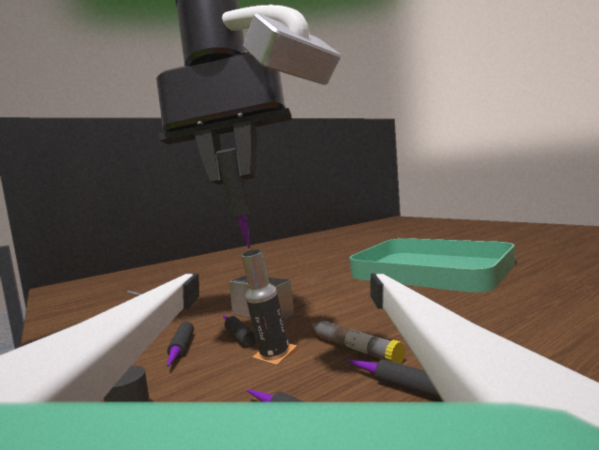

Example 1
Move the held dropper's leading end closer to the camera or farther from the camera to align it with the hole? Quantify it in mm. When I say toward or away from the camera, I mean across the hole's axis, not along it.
Unclear from this view: probably between 3 mm closer and 10 mm farther. A closer look or another angle would help.

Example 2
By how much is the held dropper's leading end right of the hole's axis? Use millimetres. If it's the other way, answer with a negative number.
-1

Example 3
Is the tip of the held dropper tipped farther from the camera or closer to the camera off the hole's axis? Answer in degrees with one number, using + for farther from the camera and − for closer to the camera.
0

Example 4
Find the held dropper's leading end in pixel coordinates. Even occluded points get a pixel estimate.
(249, 247)

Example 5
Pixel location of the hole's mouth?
(251, 253)

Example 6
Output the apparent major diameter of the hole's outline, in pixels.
18

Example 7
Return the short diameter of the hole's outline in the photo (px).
5

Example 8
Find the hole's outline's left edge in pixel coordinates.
(242, 255)

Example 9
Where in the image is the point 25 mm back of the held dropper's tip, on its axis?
(242, 220)

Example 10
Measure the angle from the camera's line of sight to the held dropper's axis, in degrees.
73

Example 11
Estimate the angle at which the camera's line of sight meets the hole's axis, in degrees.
73

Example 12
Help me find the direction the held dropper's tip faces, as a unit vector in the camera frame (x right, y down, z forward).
[0.19, 0.95, 0.26]

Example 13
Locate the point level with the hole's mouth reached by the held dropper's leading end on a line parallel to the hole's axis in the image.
(250, 253)

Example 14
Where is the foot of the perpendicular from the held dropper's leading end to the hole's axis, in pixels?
(250, 247)

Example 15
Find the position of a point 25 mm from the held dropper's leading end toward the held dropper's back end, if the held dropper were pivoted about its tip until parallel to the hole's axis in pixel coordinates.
(242, 220)
